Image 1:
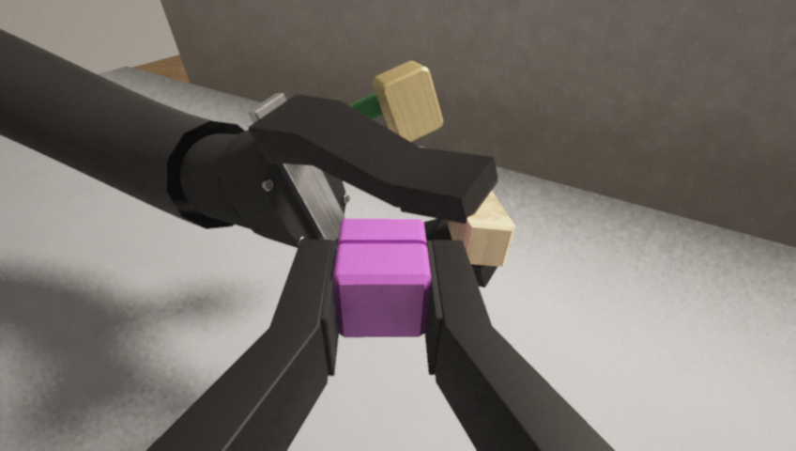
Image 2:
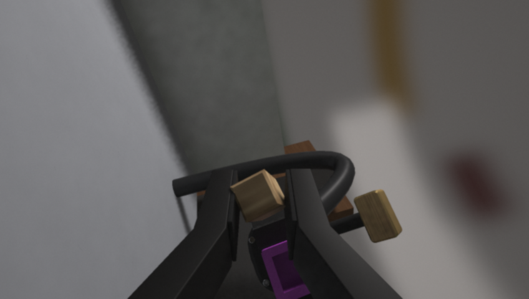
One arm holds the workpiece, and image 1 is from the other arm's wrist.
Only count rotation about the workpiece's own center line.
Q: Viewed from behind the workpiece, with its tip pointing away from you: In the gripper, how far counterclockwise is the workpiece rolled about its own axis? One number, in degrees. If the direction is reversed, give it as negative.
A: 25
